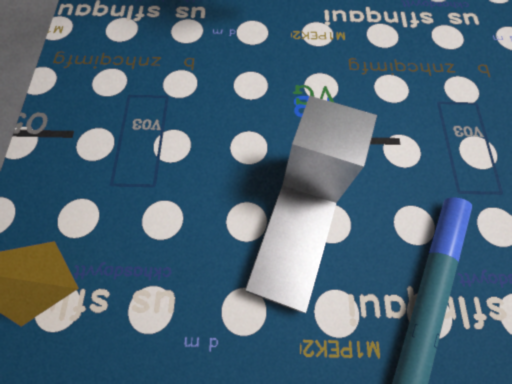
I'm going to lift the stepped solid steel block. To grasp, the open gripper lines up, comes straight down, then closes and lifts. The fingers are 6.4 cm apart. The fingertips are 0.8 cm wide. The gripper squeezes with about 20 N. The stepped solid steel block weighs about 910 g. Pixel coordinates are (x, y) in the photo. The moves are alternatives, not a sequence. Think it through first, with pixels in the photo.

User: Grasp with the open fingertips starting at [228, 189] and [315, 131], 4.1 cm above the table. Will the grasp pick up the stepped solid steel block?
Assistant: Way in: a finger hits the stepped solid steel block at [332, 105].
Answer: No.

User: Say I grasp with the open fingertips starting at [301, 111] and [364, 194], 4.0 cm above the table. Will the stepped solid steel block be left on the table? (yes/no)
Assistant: Way in: clear.
The fingers overlap it by 2.9 cm from their tips.
They meet a corner or a slope.
That's too steep for friction to hold.
Answer: yes

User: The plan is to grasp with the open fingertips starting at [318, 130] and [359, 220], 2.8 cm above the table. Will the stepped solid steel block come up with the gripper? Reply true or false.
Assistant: Way in: clear.
The fingers overlap it by 4.1 cm from their tips.
They meet a corner or a slope.
That's too steep for friction to hold.
Answer: false

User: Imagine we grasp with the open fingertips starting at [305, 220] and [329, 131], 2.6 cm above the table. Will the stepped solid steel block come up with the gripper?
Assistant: Way in: clear.
The fingers overlap it by 4.3 cm from their tips.
Width at the pads: 3.1 cm
Once gripped, the pads press on it head-on.
Weight: about 910 g
Center of mass: [311, 190], 1.5 cm horizontally from the middle of where it's gripped
The pads can hold that.
Answer: Yes

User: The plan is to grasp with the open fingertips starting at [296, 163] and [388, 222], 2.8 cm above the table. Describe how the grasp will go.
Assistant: Way in: a finger hits the stepped solid steel block at [309, 122].
Answer: A finger hits the stepped solid steel block on the way in.

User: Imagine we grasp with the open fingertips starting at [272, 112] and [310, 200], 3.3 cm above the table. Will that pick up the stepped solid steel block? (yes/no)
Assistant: Way in: clear.
The fingers overlap it by 3.6 cm from their tips.
They meet a corner or a slope.
That's too steep for friction to hold.
Answer: no
